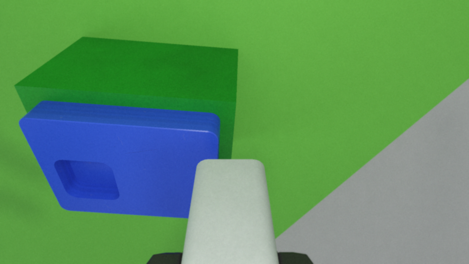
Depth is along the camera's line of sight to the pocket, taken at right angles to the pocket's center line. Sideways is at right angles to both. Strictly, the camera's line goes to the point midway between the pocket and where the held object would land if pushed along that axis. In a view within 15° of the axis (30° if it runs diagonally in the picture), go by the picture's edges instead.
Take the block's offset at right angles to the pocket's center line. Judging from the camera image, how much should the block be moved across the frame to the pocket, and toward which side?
48.6 mm toward the left

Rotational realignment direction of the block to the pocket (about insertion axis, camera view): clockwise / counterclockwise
clockwise

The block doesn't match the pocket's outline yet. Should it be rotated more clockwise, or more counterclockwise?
It should be rotated more clockwise.

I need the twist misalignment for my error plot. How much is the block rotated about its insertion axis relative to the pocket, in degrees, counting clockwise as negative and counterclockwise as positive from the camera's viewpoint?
4°

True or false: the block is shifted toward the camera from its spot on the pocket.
True

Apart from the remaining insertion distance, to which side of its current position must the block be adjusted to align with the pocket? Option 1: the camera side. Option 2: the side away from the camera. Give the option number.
2

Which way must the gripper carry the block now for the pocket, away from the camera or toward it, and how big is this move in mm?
Away from the camera, 35.5 mm.

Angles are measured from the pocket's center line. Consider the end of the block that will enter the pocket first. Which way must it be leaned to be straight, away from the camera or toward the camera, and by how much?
Toward the camera, 4°

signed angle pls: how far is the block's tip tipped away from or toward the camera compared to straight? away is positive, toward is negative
+4°

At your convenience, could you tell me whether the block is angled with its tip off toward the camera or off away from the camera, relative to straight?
Away
